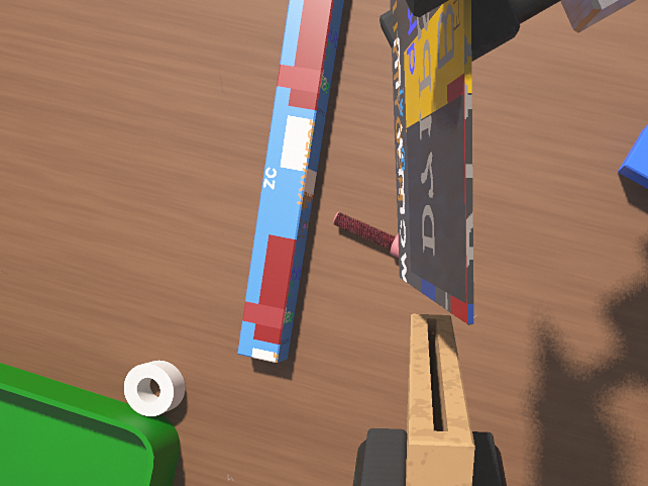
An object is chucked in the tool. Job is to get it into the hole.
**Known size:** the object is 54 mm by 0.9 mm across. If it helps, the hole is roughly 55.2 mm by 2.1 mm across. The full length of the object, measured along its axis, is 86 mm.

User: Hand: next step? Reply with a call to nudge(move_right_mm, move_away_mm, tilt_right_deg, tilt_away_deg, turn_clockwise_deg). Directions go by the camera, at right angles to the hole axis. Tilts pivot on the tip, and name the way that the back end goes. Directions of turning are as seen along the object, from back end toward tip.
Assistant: nudge(1.8, 3.6, 4, -6, 11)
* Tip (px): (428, 296)
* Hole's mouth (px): (435, 362)
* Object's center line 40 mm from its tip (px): (421, 41)
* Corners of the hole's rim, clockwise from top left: (426, 318), (436, 319), (448, 430), (433, 430)
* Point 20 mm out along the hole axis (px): (440, 253)
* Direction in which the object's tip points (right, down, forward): [0.03, 0.97, 0.23]
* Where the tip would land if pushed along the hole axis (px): (424, 369)
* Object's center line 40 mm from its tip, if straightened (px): (440, 36)
